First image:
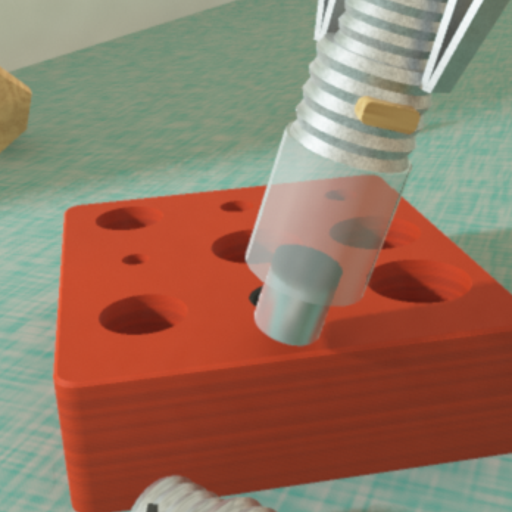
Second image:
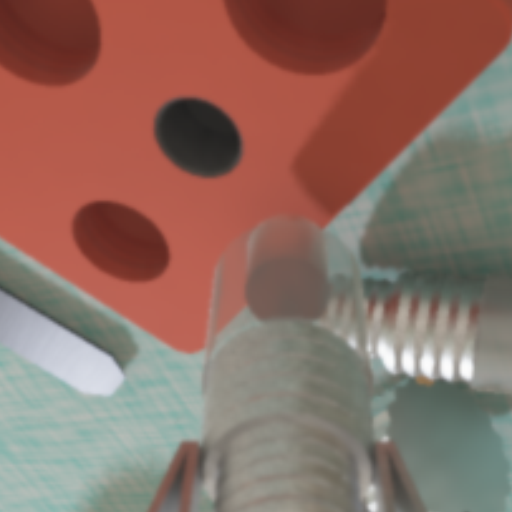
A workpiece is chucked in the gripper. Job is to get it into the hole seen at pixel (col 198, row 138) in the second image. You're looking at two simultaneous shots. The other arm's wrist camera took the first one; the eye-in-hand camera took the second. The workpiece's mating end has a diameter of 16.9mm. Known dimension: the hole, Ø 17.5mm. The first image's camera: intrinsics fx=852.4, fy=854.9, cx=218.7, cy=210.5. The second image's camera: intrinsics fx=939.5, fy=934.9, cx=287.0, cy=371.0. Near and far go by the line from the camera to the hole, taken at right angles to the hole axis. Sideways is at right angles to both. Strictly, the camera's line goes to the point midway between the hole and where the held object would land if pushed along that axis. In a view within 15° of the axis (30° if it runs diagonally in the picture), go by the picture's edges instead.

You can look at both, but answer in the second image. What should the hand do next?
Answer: Swing the workpiece's rear end 10° left and 16° to the far side, pivoting on its tip. Shift the workpiece 26.6 mm left and 10.4 mm to the near side. Then slide it straight in.
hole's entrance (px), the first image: (283,296)
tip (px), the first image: (286,326)
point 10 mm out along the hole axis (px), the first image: (282,263)
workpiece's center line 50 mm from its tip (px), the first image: (351,140)
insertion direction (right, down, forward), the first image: [0.06, 0.94, 0.34]
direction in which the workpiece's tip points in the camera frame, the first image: [-0.26, 0.88, 0.39]
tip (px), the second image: (287,247)
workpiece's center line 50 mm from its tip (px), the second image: (287,393)
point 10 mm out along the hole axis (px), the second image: (181,166)
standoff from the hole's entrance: 5.5 mm
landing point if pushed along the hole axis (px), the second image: (294,231)
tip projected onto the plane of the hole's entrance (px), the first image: (286,346)
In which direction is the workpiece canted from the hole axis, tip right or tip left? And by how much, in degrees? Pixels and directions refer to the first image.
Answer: left, 19°
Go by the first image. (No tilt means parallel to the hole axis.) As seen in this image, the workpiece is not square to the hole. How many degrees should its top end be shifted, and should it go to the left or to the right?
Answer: 19 degrees, to the left
